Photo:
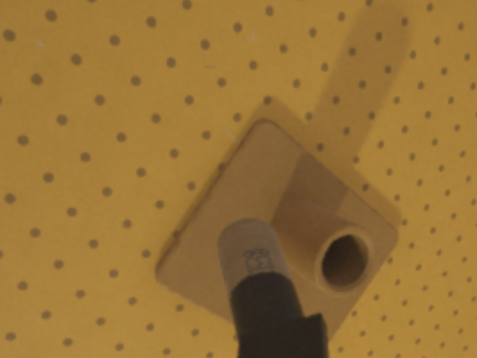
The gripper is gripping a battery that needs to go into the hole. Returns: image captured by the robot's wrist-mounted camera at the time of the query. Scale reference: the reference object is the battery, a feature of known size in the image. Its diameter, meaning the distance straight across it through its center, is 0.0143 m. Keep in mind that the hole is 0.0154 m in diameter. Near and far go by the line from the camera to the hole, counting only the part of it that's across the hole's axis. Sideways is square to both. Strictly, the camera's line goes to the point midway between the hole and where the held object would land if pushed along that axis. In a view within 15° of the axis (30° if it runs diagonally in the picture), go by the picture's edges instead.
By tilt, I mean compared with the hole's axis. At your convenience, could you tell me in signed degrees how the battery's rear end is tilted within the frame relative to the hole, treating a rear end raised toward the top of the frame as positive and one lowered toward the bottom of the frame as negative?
-22.7°
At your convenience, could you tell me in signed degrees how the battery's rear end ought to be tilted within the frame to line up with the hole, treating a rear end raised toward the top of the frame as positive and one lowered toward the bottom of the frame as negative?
+22.7°
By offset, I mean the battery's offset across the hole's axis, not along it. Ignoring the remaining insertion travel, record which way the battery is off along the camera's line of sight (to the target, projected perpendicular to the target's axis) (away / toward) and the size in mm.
Toward, 33.2 mm
